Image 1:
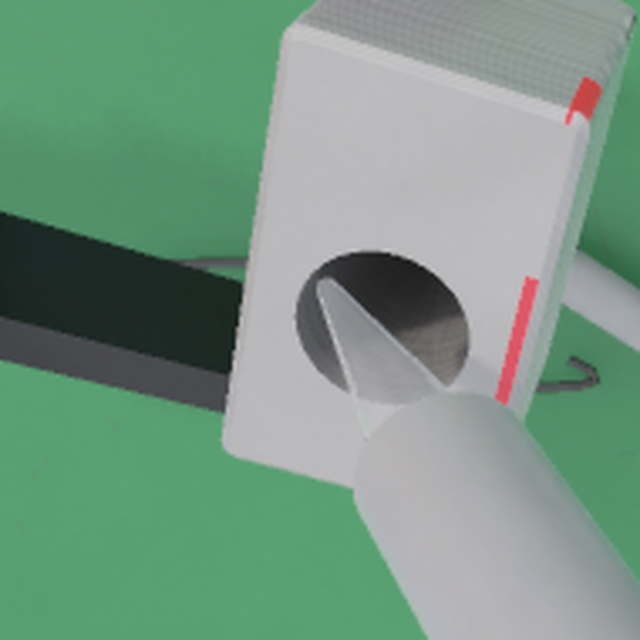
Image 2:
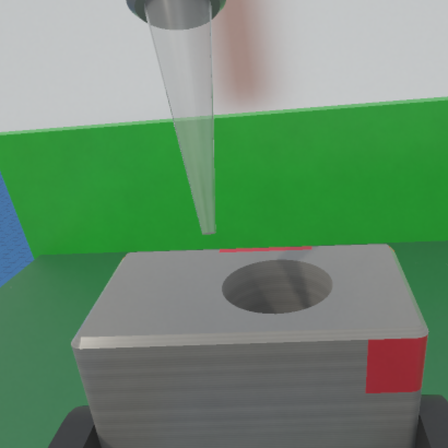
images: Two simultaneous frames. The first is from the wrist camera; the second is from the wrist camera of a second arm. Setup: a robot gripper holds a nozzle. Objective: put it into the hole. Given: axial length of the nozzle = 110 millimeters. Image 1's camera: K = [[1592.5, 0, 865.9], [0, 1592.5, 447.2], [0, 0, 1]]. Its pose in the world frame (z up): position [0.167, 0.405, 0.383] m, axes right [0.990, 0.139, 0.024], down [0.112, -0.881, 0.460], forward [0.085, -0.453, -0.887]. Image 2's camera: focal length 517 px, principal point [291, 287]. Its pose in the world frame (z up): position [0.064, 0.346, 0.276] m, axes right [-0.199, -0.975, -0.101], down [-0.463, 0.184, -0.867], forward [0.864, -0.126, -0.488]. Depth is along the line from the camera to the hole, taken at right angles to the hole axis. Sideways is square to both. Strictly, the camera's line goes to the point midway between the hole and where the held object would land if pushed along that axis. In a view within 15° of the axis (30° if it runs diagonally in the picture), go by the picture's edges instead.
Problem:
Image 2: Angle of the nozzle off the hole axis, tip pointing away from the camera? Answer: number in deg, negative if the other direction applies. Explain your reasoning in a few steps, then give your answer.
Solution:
If it were straight, the nozzle would be seen about 67° from end-on
It's seen about 98° from end-on
Its back end leans 98 - 67 = 31° farther from the camera, so its tip points closer to the camera
Answer: -31
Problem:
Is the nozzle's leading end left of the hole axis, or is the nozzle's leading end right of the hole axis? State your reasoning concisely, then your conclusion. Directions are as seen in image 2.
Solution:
Tip at [209, 233], hole at [277, 284]
Gap along the axis ≈ 10.4 mm
Pushed straight in, it lands at [216, 299]
Its miss has a component of 61.6 px left
Scale that way ≈ 6.75 px/mm
Offset = 61.6 / 6.75 = 9.1 mm
Answer: left
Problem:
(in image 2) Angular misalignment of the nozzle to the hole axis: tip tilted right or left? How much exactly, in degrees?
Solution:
right, 3°
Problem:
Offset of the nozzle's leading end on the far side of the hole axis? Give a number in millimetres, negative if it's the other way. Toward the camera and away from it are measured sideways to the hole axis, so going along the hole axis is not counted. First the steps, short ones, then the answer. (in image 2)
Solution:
Image 2: tip at [209, 233], hole at [277, 284]
Image 1: tip at [326, 287], hole at [383, 330]
Let g be the gap along the axis, d the offset away from image 2's camera, and s the offset to the right in image 2
s ≈ -9.1 mm
In image 2 it looks 7.4 mm out along the axis: 0.88 g + 0.48 d + 0.03 s = 7.4
In image 1 it looks -6.0 mm across the axis (right is positive): 0.94 d + 0.35 s = -6.0
Solving: g = 10.4 mm, d = -3.0 mm
Answer: -3.0
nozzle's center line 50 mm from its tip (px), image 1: [530, 606]
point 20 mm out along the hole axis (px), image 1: [323, 435]
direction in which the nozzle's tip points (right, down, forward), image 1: [-0.51, -0.50, 0.70]
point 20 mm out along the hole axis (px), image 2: [270, 152]
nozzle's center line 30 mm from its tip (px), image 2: [179, 16]
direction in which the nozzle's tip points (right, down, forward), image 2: [0.14, 0.99, -0.02]
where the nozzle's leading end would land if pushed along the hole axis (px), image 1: [358, 239]
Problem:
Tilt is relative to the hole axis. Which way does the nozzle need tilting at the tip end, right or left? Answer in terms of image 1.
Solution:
Right
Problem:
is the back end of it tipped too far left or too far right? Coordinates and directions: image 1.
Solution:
right
